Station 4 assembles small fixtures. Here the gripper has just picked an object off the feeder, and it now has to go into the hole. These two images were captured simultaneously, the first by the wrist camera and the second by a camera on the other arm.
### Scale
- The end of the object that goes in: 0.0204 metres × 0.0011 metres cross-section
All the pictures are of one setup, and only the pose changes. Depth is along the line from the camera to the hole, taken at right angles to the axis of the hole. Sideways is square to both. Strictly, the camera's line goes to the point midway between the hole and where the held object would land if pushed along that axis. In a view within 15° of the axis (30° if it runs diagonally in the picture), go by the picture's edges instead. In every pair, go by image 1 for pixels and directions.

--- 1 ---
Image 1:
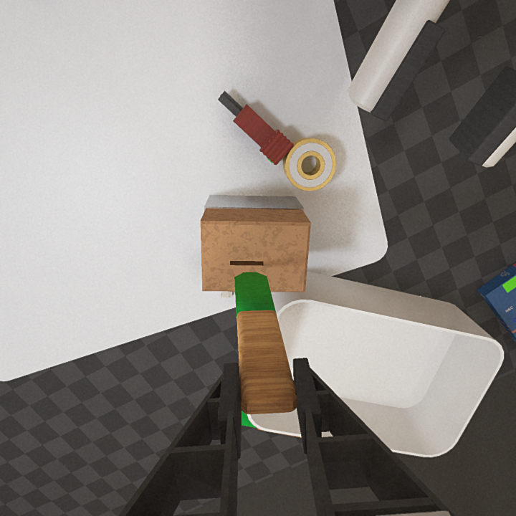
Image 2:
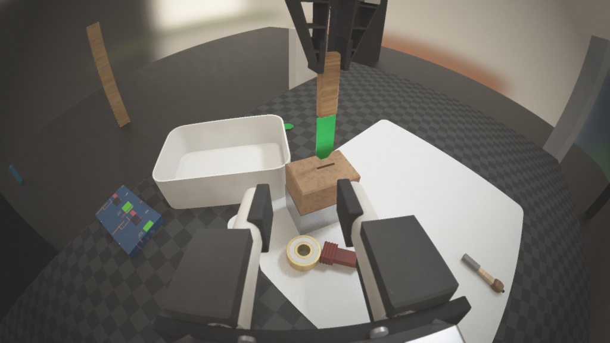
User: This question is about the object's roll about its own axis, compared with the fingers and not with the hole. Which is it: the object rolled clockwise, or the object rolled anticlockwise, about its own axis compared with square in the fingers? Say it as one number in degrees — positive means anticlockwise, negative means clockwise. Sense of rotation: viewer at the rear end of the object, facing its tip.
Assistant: -4
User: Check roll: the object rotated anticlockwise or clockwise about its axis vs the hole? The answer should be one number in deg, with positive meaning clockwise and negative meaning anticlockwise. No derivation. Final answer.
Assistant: -1
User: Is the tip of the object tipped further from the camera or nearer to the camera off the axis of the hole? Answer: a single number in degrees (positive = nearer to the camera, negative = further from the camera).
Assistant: 0
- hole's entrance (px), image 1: (246,263)
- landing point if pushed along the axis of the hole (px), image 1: (249,266)
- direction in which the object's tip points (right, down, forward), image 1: [-0.08, -0.36, 0.93]

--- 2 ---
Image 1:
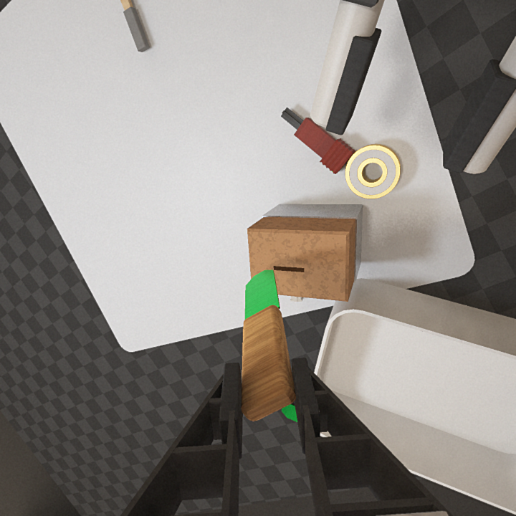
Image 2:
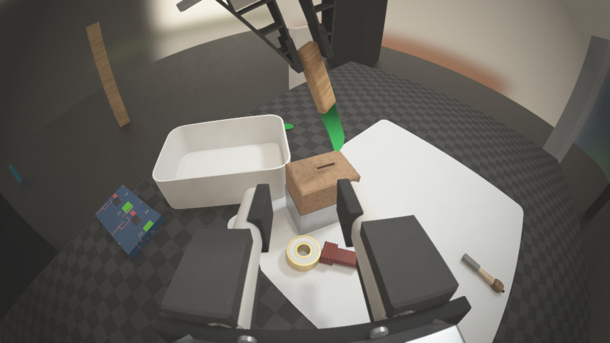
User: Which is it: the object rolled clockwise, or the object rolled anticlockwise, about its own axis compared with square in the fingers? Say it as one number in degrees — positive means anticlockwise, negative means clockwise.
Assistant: +28
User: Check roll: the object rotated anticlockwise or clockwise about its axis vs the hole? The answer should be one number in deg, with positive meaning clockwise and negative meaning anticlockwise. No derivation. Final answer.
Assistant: -28
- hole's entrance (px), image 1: (288,269)
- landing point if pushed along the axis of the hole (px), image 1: (272,259)
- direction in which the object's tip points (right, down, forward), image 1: [-0.02, -0.35, 0.94]

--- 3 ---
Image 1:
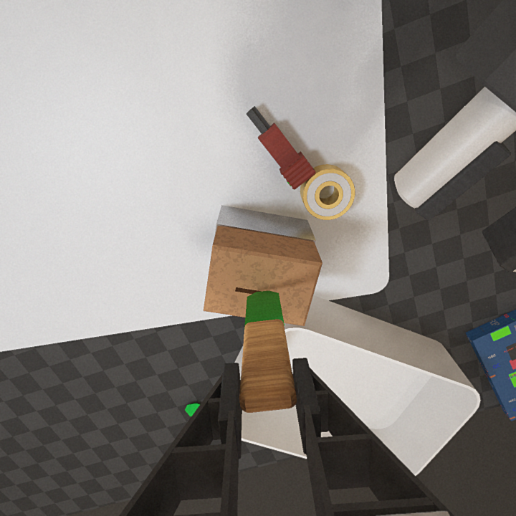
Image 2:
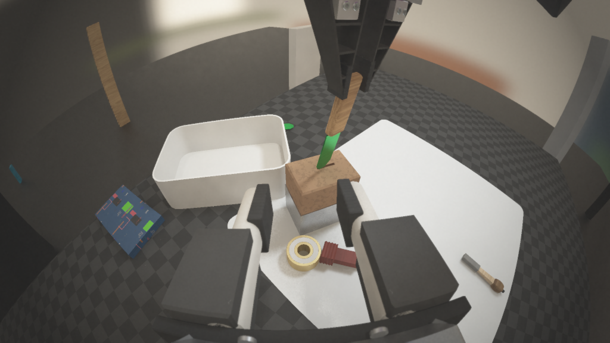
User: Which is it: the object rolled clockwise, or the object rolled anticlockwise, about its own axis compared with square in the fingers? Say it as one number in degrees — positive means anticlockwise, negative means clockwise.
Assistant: +3
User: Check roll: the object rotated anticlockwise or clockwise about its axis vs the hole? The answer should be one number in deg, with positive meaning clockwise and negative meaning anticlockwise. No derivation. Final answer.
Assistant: -17
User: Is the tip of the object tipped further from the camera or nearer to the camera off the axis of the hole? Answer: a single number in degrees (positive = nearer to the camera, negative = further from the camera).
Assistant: -11
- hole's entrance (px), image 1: (252,291)
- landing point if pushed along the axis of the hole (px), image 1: (262,289)
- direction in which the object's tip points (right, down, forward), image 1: [0.00, -0.23, 0.97]

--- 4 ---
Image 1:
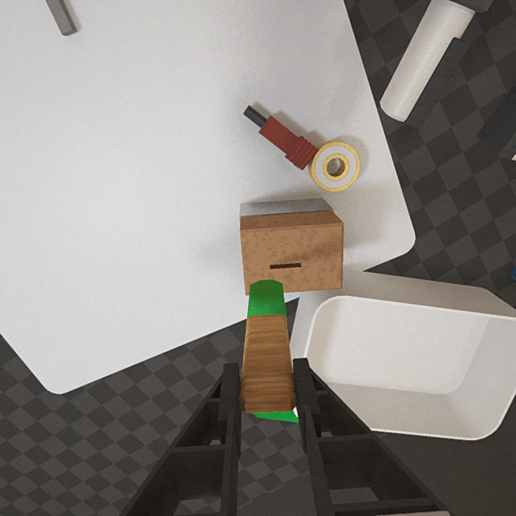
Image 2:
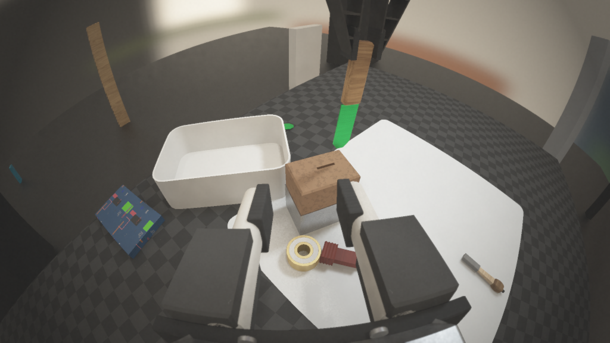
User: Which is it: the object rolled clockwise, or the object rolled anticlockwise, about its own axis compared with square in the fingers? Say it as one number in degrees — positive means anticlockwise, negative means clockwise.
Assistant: 0
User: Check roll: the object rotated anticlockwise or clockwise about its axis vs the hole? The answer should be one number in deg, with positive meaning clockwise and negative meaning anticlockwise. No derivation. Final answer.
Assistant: 0
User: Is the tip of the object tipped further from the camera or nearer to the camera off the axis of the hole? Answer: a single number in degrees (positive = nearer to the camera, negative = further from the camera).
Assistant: -3
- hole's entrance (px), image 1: (285,266)
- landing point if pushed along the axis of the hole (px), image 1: (264,267)
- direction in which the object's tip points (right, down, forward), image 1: [0.02, -0.31, 0.95]

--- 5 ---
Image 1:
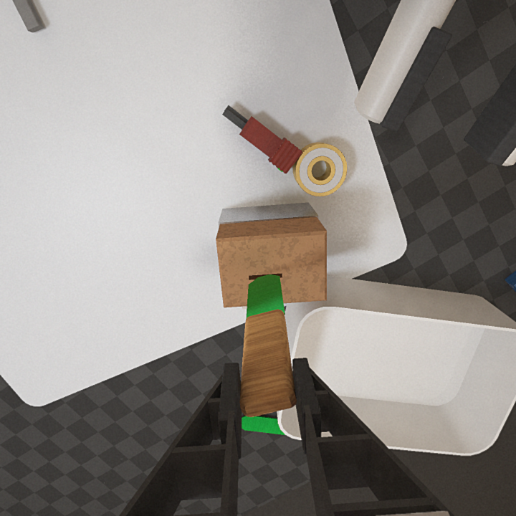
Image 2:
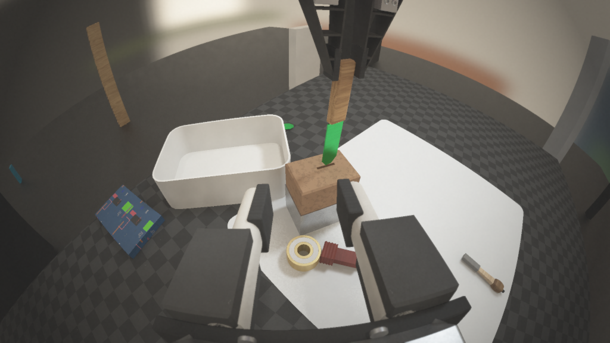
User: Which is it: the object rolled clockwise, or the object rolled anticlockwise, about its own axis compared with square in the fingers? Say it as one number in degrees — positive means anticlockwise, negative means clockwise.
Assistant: +12
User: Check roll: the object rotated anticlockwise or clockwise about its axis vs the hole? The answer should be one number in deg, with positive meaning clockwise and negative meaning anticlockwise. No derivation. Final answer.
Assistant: -12
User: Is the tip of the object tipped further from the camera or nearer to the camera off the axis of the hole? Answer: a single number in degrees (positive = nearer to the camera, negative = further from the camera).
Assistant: -1
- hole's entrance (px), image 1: (265,276)
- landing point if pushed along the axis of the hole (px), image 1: (263,273)
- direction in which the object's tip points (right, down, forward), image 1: [0.00, -0.33, 0.94]

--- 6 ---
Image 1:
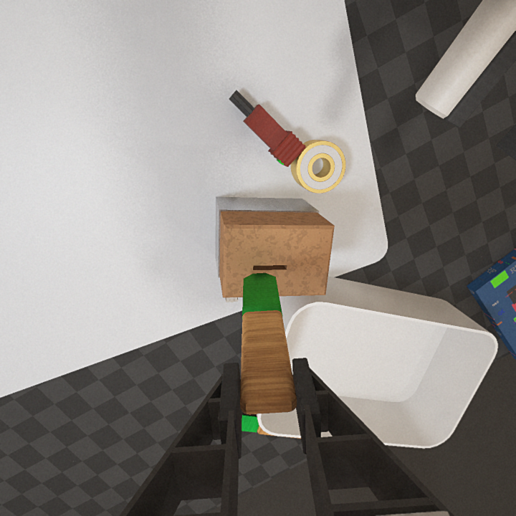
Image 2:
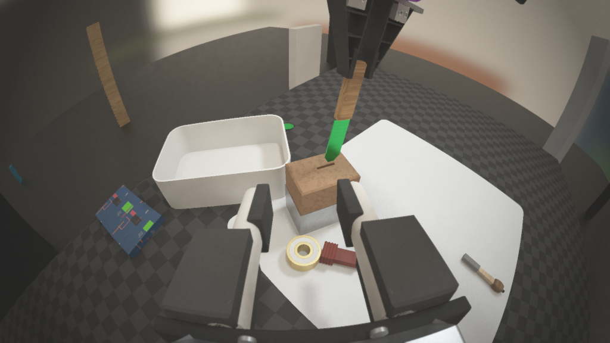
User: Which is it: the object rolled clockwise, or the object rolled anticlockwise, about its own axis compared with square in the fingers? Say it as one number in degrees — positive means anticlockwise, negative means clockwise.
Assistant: -1
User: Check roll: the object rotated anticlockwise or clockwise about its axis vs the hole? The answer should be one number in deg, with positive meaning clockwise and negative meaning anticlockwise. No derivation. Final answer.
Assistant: -6
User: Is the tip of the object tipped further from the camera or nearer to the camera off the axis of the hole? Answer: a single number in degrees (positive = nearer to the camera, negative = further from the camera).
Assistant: -3
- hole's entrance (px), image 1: (270,267)
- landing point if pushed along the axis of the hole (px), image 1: (258,272)
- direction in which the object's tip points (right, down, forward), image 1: [-0.02, -0.35, 0.94]
